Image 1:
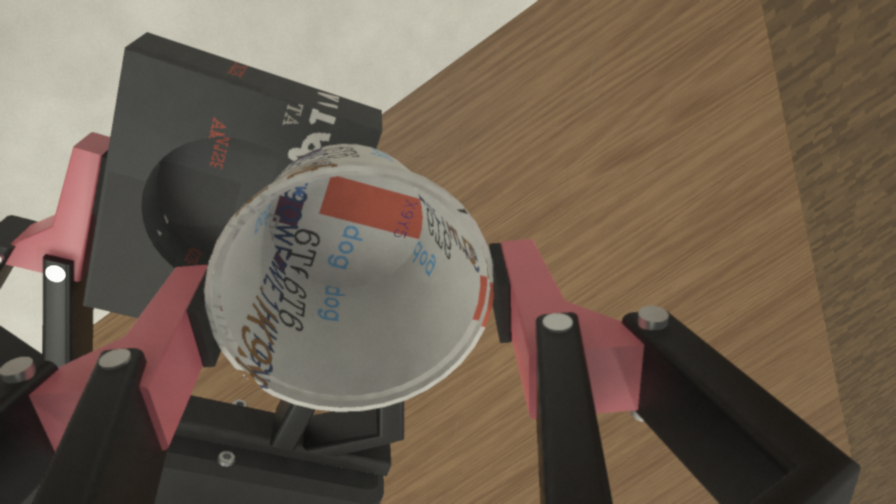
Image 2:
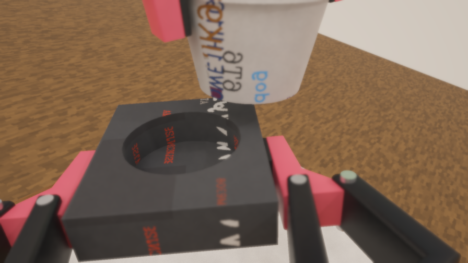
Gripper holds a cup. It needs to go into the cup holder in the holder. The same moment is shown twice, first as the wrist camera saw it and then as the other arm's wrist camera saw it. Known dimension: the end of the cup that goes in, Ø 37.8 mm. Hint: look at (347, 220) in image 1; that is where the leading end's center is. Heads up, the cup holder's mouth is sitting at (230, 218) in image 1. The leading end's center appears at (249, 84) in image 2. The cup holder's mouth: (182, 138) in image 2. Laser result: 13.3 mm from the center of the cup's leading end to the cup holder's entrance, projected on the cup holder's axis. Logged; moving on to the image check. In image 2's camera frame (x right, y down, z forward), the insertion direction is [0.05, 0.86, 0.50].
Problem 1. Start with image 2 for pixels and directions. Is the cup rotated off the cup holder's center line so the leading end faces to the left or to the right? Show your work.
Leading end at (249, 84)
20 mm back along its center line: (251, 31)
If it were straight, that would be at (247, 31)
The difference has a component of 3.9 px to the right
At about 2.8 px/mm, that's 3.9 / 2.8 = 1.4 mm
Its back end leans asin(1.4 / 20) = 4° that way, so its leading end points to the left
=> left

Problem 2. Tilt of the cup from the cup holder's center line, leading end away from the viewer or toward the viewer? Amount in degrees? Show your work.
If it were straight, the cup would be seen about 67° from end-on
It's seen about 69° from end-on
Its back end leans 69 - 67 = 2° away from the viewer, so its leading end points toward the viewer
=> 2° toward

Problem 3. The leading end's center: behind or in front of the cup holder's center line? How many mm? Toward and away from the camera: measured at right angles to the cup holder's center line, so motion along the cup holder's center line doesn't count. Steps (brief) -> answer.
Image 2: leading end at (249, 84), cup holder at (182, 138)
Image 1: leading end at (347, 220), cup holder at (230, 218)
Let g be the gap along the axis, d the offset away from image 2's camera, and s the offset to the right in image 2
s ≈ 26.7 mm
In image 2 it looks 17.0 mm out along the axis: 0.86 g + 0.51 d - 0.06 s = 17.0
In image 1 it looks -9.4 mm out along the axis: 0.47 g - 0.87 d - 0.12 s = -9.4
Solving: g = 13.2 mm, d = 14.2 mm
=> 14.2 mm behind

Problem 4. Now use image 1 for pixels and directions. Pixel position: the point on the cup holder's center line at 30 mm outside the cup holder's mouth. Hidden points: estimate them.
(205, 279)

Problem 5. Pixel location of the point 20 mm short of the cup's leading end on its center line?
(351, 261)

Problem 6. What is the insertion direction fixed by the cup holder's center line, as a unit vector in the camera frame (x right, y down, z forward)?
[-0.10, -0.48, 0.87]

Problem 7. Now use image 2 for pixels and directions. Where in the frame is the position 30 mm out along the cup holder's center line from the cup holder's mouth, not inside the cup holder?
(170, 59)

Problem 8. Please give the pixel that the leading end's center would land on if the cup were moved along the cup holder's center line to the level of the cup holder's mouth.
(250, 114)

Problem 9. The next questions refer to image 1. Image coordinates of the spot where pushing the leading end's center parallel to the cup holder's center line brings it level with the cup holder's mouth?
(348, 197)

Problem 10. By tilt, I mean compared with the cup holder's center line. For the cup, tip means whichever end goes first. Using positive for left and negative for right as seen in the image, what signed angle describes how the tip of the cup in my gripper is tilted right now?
4°

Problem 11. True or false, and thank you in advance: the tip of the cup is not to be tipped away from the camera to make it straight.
True

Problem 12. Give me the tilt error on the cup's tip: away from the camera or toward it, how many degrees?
Away from the camera, 2°
